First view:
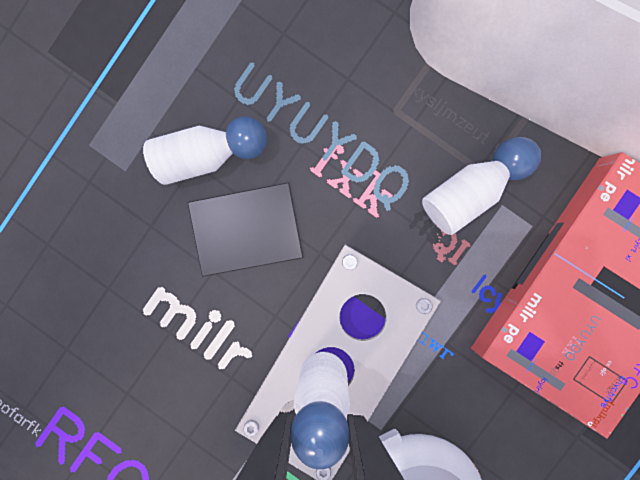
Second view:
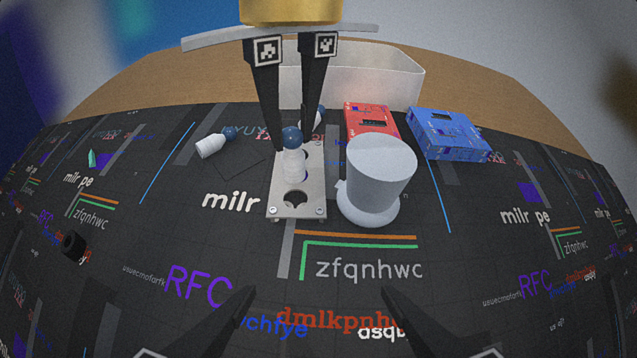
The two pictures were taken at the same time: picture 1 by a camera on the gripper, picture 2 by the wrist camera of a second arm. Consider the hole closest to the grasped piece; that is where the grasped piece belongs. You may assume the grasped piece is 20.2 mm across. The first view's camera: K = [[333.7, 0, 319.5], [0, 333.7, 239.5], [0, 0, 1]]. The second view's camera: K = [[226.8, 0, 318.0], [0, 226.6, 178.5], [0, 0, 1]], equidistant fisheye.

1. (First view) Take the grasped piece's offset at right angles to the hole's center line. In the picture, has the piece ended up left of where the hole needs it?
Yes
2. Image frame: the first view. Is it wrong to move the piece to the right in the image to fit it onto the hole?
No
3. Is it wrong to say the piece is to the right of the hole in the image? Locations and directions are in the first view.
Yes
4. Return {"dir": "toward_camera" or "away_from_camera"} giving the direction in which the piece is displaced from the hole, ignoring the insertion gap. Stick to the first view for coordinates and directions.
{"dir": "away_from_camera"}
